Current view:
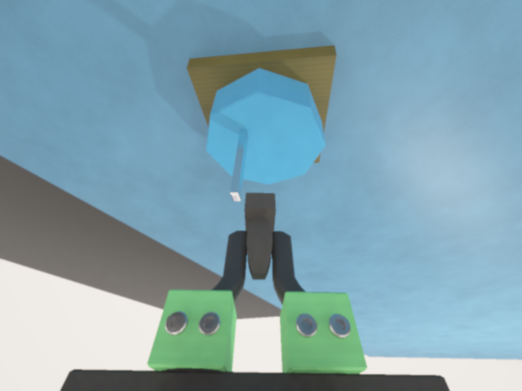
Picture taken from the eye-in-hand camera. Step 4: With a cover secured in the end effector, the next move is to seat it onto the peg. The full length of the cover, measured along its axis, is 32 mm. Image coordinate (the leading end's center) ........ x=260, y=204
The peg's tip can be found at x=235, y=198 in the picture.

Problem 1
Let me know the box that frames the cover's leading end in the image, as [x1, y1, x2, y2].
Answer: [245, 192, 275, 215]
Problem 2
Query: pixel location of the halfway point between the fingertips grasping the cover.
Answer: x=259, y=233
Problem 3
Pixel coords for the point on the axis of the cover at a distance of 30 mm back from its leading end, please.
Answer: x=259, y=269
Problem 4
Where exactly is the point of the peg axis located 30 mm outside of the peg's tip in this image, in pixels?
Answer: x=225, y=265
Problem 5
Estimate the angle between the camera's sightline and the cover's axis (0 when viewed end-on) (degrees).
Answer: 47°
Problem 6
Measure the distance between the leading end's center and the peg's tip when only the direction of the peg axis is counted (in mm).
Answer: 4 mm
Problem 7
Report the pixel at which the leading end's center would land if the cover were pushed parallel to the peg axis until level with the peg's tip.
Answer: x=260, y=197
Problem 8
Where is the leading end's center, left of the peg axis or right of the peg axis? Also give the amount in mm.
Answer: right, 11 mm
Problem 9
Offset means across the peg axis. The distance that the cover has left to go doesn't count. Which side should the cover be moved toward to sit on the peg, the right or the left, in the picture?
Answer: left
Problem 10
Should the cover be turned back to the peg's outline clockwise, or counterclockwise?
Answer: counterclockwise
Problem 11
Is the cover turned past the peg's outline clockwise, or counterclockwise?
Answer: clockwise
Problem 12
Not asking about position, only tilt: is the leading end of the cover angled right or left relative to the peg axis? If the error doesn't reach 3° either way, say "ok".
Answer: ok
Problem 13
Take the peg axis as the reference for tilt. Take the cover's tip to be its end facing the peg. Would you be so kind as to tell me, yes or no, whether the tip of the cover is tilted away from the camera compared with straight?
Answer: Yes
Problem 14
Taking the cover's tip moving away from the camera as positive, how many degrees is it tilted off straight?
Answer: 11°
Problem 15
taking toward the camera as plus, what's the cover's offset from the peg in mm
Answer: +3 mm
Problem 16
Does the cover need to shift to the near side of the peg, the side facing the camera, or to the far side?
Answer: far
